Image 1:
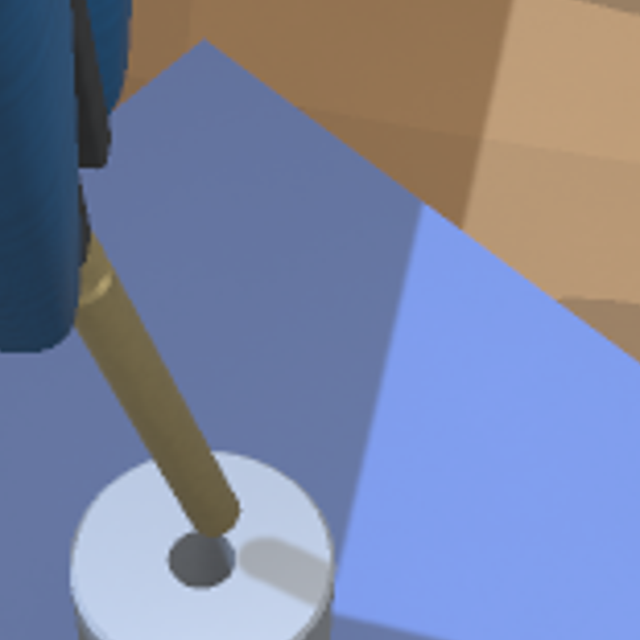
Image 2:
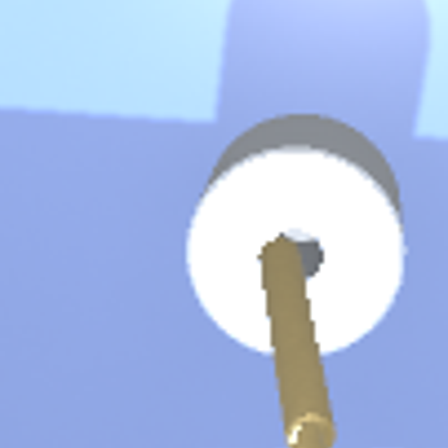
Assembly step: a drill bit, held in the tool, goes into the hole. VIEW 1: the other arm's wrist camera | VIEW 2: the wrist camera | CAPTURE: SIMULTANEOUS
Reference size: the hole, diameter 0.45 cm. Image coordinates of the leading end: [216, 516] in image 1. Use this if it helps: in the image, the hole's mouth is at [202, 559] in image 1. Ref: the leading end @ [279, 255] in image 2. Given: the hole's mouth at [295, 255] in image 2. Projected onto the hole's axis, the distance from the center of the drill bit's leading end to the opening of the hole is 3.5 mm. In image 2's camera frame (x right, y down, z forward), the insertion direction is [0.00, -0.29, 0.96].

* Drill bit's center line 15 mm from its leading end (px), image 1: [148, 394]
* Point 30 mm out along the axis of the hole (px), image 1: [190, 249]
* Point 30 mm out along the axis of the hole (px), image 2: [279, 360]
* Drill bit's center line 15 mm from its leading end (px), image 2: [295, 348]
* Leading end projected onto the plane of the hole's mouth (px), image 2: [280, 245]
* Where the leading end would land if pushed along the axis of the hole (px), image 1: [217, 545]

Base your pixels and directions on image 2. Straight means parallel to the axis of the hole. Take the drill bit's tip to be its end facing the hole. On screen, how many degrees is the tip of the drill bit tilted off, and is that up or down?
14°, up

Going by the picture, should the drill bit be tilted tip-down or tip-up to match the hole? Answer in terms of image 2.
tip-down

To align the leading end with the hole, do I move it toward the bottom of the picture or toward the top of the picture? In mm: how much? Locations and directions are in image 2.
Down, 0.9 mm

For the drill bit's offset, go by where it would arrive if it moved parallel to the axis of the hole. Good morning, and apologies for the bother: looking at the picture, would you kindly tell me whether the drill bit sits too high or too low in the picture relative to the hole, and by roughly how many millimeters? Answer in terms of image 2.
Too high, by 0.9 mm

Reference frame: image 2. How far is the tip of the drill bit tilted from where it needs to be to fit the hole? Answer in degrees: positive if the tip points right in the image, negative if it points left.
-7°

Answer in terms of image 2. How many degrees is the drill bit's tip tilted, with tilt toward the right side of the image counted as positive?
-7°
